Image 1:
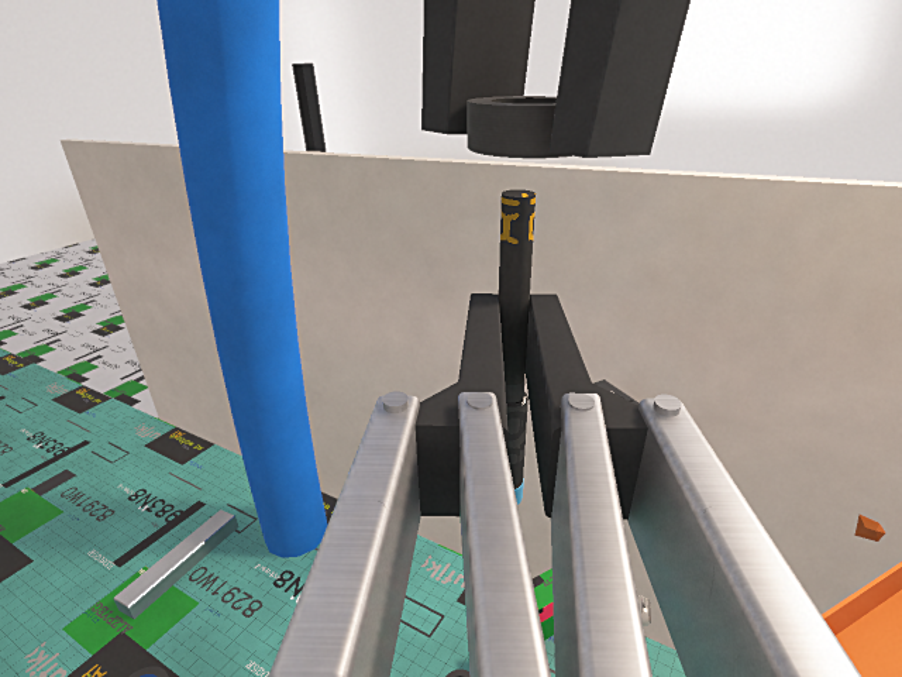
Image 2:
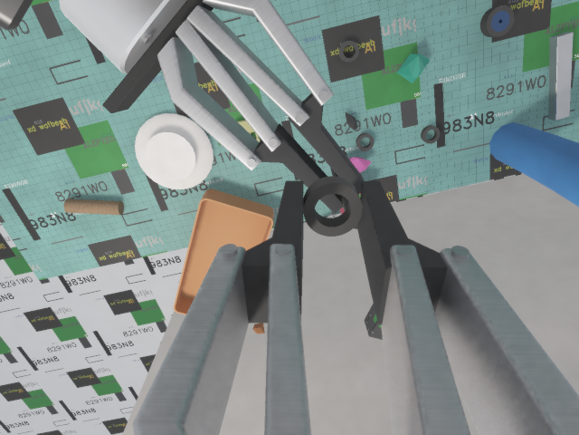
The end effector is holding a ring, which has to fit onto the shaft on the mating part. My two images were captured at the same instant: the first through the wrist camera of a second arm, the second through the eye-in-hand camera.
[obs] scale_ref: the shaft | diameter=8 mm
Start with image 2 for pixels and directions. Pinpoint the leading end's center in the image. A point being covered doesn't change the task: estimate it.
(331, 202)

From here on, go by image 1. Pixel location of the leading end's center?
(528, 148)

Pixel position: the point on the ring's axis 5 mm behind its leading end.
(530, 119)

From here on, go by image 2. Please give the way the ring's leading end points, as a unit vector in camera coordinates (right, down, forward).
[0.00, -0.46, 0.89]

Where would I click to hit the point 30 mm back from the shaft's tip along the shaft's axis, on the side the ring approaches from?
(368, 255)

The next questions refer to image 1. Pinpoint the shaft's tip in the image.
(518, 193)

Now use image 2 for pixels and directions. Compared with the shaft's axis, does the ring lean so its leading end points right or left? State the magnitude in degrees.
0.0°

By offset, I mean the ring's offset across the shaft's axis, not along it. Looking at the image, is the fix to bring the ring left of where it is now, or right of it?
The fix is to bring it right.

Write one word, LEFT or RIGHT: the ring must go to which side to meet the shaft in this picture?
RIGHT

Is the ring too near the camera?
Yes

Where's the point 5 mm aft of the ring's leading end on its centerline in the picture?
(332, 207)

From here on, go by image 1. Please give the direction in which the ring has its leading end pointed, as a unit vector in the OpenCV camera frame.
[0.00, 0.88, 0.47]

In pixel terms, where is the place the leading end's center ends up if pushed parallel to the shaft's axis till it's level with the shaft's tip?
(525, 216)

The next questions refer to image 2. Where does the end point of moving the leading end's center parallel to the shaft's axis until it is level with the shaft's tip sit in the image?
(328, 190)

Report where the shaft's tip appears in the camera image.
(356, 221)

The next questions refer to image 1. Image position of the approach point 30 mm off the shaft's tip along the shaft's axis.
(525, 47)
